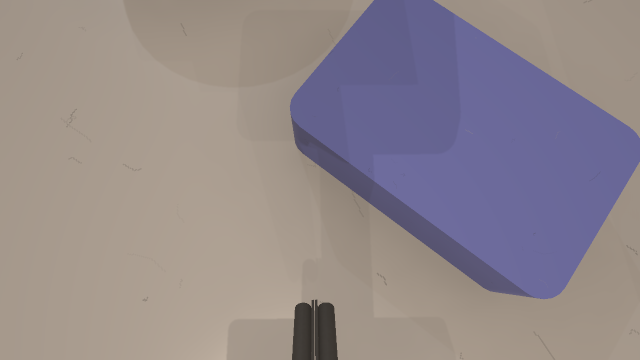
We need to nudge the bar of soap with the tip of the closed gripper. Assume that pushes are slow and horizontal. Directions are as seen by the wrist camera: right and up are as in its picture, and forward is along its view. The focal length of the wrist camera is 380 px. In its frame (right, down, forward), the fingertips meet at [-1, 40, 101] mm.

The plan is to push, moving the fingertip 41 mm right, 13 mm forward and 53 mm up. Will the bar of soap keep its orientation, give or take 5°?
Yes.

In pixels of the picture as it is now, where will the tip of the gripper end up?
[453, 137]

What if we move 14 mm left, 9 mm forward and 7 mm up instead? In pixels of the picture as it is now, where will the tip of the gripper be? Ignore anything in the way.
[268, 296]

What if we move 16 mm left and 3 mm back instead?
[251, 337]

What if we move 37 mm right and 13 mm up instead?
[453, 283]

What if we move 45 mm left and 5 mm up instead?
[143, 313]
